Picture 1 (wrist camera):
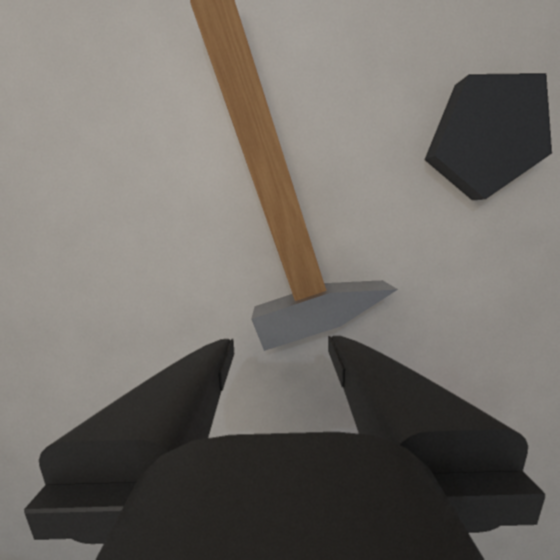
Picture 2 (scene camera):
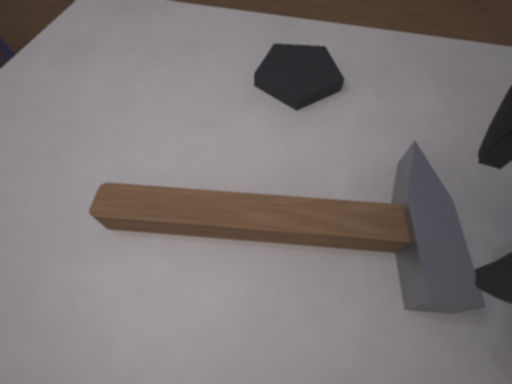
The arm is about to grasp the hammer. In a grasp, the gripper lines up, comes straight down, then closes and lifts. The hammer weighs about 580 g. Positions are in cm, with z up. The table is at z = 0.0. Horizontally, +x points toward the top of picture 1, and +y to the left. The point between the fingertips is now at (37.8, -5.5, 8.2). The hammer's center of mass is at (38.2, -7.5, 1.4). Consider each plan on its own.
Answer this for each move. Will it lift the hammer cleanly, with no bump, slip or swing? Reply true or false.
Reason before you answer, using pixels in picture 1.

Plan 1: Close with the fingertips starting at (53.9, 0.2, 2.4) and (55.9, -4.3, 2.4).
Open fingertips: (184, 50) and (259, 9)
Their height above the table: 2.4 cm
Way in: clear.
Between the pads: nothing. They close 0.3 cm short of it.
Answer: false

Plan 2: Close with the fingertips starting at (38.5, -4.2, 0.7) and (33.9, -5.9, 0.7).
Open fingertips: (264, 291) and (285, 342)
Their height above the table: 0.7 cm
Way in: clear.
The fingers overlap it by 2.1 cm from their tips.
Width at the pads: 2.7 cm
Once gripped, the pads press on it head-on.
Weight: about 580 g
Center of mass: (306, 296), 3.2 cm horizontally from the middle of where it's gripped
The pads can hold that.
Answer: true
